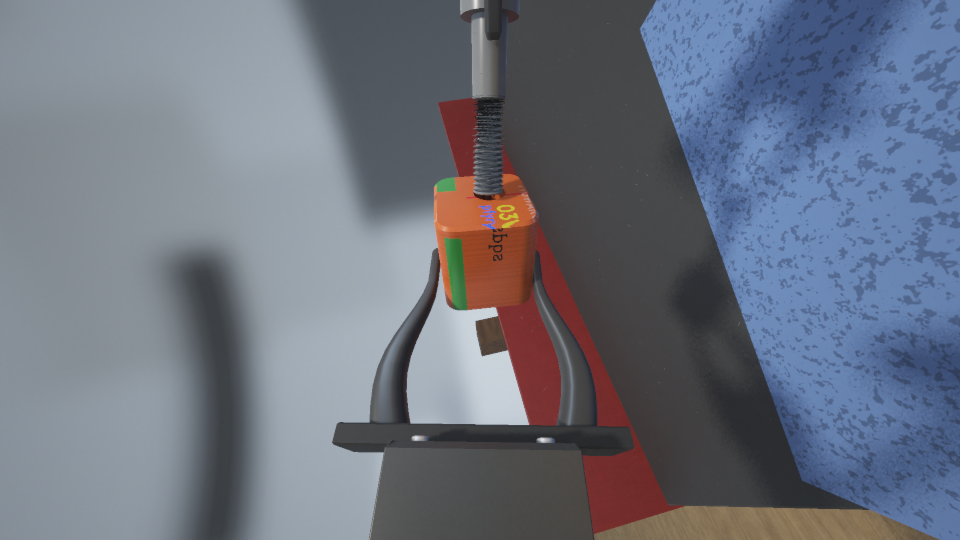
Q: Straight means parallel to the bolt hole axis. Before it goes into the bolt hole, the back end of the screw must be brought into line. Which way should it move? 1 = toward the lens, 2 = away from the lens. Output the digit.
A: 1
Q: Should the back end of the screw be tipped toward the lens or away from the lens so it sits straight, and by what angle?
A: Toward the lens, 16°
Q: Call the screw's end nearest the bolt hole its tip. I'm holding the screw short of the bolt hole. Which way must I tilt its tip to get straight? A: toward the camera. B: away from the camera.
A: B
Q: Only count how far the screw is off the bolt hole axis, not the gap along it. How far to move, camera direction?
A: 4 mm away from the camera.
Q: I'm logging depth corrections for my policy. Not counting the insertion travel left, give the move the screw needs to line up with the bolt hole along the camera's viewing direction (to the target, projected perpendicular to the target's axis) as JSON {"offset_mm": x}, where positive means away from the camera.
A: {"offset_mm": 4}
